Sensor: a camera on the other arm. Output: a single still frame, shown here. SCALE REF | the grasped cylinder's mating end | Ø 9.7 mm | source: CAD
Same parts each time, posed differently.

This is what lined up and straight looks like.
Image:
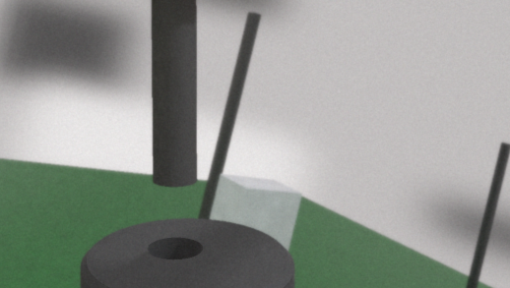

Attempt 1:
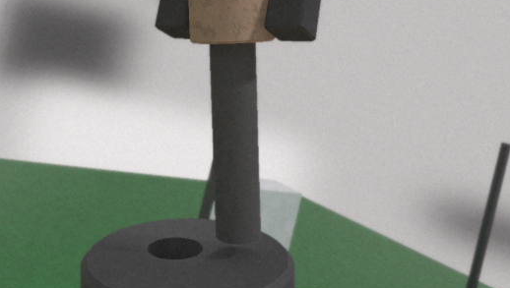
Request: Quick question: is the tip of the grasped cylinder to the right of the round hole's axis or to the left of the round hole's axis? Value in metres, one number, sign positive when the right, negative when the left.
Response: 0.0136

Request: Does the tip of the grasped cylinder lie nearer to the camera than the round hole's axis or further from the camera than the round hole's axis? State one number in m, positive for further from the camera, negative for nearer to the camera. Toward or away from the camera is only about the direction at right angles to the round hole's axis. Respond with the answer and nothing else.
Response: -0.0023

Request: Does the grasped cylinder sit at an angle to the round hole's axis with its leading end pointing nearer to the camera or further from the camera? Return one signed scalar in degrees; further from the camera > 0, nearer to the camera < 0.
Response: 1

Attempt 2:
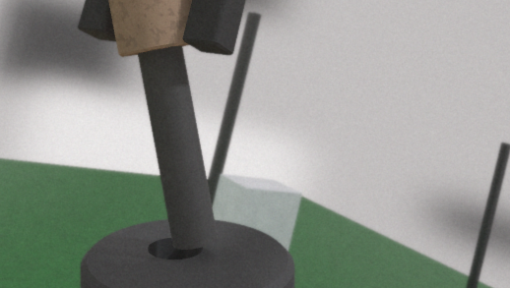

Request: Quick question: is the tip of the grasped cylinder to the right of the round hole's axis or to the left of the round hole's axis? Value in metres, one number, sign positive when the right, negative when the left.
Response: 0.0043

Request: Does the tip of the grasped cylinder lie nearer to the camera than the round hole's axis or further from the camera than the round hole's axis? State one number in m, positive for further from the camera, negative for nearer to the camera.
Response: -0.0033

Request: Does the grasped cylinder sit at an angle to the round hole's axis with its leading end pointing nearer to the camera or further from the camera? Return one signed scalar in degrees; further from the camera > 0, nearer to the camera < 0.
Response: -4

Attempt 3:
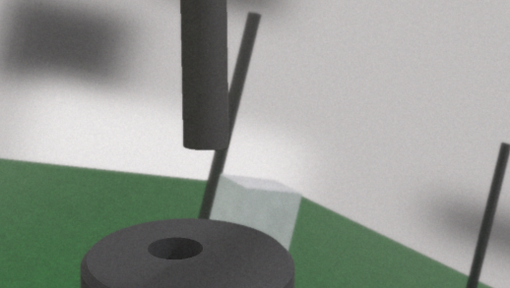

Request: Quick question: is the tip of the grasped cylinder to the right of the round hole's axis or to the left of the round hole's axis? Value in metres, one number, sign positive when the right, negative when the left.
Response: 0.0066

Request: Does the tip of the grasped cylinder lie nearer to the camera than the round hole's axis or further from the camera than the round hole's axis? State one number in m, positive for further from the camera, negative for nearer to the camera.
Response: -0.0033

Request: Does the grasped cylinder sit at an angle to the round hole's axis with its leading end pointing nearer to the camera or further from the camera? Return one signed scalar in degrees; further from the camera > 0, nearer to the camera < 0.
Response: 0

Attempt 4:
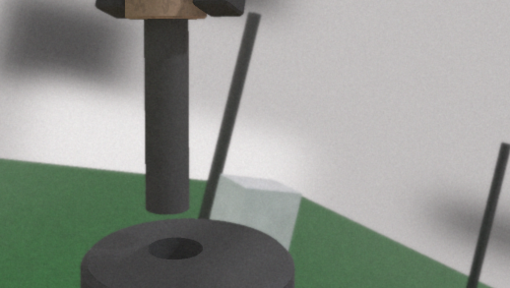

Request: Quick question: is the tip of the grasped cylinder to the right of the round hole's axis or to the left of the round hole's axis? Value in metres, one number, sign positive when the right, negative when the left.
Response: -0.0017

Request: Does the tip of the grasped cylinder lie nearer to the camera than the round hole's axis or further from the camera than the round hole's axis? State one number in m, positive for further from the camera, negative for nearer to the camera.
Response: 0.0012

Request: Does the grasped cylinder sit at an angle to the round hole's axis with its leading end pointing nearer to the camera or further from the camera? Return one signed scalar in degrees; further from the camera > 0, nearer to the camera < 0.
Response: 0

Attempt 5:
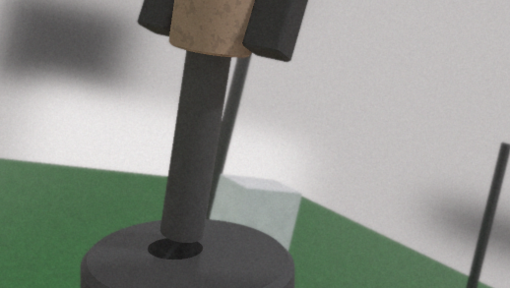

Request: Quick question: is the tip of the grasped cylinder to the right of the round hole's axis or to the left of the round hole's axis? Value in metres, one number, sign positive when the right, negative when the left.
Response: 0.0014

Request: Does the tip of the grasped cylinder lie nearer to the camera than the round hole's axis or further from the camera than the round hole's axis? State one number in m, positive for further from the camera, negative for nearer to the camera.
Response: 0.0019

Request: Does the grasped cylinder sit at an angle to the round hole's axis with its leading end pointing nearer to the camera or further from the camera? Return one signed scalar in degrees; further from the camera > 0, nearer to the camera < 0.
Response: 6

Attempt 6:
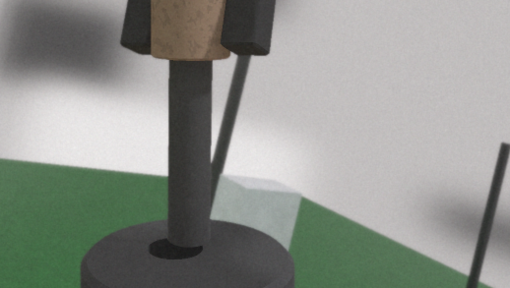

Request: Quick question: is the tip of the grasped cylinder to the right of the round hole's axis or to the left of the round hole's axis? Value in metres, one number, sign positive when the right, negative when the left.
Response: 0.0030

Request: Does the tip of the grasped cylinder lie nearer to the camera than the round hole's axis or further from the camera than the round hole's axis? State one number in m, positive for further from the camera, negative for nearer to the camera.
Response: 0.0048

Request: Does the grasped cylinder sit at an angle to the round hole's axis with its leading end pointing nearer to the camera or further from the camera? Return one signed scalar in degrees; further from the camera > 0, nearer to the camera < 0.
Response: 2
